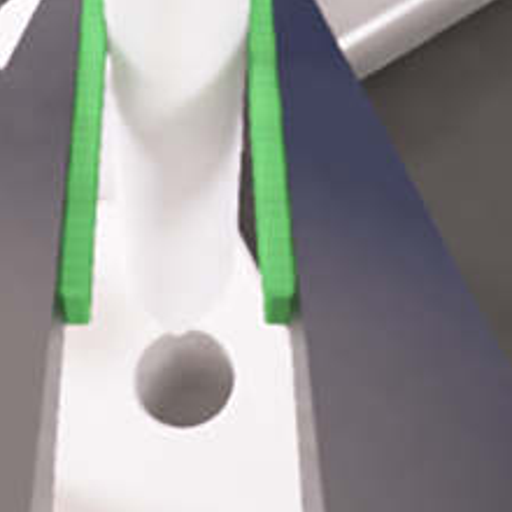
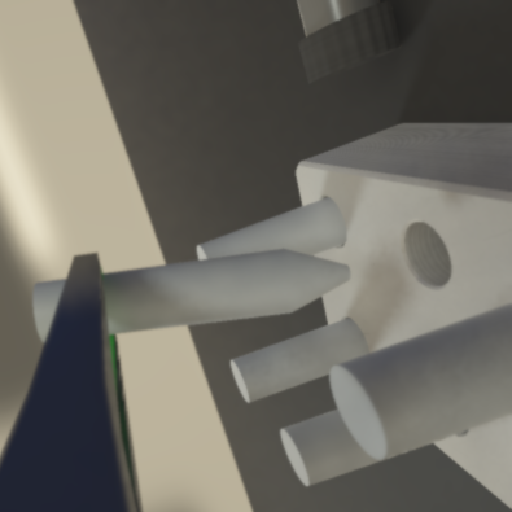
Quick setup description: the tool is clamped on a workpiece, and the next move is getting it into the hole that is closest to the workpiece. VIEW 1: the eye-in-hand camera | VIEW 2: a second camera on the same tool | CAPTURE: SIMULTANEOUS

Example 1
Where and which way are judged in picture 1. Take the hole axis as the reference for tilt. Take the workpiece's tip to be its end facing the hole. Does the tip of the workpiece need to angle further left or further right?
Further right
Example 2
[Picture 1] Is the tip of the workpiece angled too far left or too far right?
Too far left
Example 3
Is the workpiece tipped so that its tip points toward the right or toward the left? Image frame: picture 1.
Its tip points toward the left.
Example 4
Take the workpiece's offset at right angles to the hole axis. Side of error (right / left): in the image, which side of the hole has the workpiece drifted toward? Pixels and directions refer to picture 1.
Right
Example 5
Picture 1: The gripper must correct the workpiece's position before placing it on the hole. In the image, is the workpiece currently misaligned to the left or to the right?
To the right
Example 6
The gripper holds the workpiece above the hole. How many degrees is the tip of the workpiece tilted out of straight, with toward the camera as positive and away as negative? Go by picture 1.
+10°
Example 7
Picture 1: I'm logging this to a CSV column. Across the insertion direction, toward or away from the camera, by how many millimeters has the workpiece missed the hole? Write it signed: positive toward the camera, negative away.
-1.9
